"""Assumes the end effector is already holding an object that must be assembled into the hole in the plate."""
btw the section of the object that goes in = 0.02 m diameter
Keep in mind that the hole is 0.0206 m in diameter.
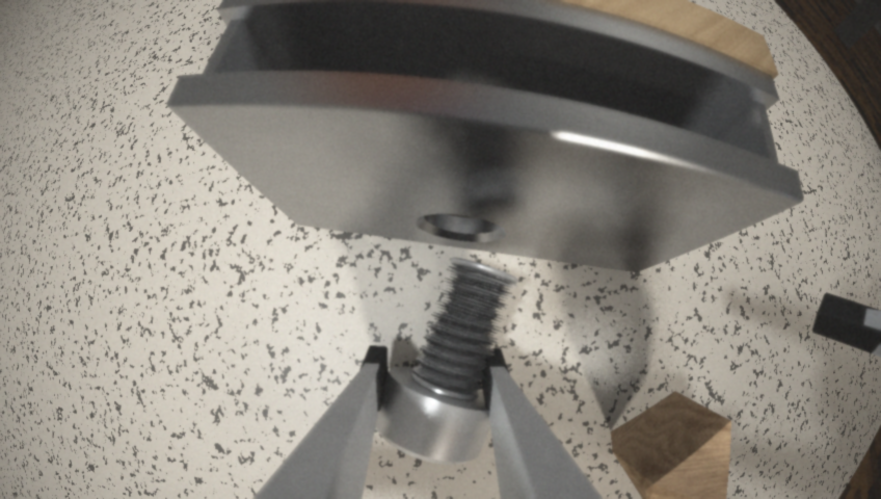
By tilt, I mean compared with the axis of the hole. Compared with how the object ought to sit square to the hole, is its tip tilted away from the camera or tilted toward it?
Toward it

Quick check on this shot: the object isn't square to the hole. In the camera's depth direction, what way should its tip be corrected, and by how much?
Away from the camera, 6°

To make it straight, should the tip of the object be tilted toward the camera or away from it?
The tip should be tilted 6° away from the camera.

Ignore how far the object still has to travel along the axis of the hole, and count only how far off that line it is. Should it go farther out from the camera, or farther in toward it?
Farther in toward the camera, 2.4 mm.

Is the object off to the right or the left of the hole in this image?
The right

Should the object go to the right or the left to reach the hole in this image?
The left

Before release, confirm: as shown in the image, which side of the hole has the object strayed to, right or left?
Right

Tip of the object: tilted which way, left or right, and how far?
11° to the right

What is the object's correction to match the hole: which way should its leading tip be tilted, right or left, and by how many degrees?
Left, 11 degrees

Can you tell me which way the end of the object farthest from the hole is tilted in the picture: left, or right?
Left
